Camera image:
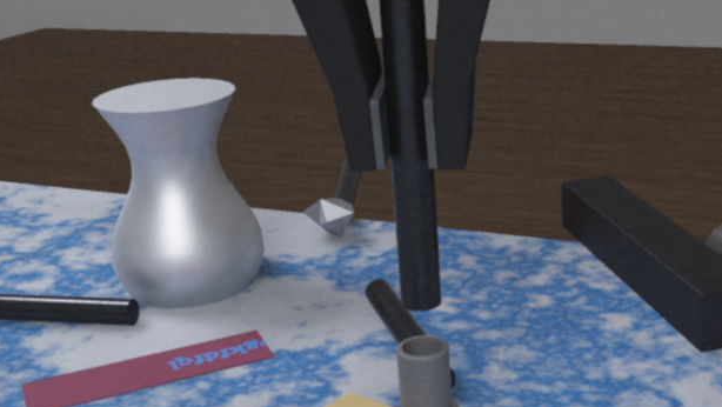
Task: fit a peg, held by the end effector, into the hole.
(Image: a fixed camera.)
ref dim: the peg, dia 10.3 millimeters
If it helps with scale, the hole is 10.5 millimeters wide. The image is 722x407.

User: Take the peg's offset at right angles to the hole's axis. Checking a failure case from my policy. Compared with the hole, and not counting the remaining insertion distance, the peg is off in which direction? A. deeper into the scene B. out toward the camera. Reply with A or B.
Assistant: A
